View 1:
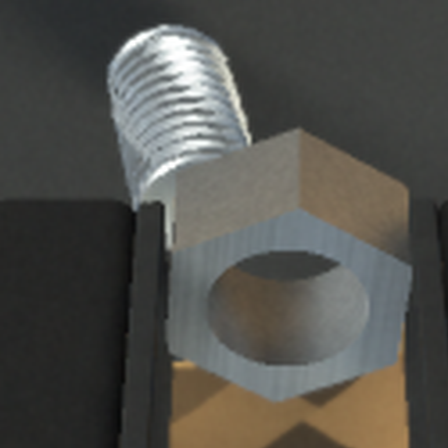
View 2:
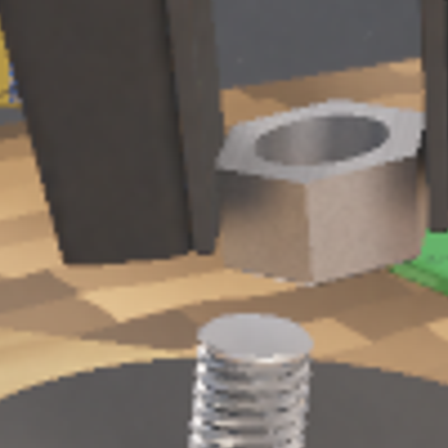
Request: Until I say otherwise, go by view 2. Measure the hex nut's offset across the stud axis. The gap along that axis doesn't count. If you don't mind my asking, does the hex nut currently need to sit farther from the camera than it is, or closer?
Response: closer
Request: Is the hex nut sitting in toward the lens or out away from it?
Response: out
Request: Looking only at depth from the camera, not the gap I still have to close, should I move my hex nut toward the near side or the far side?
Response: Toward the near side.
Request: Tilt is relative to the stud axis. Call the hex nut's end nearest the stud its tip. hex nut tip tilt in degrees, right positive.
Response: 10
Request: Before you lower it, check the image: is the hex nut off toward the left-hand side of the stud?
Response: No
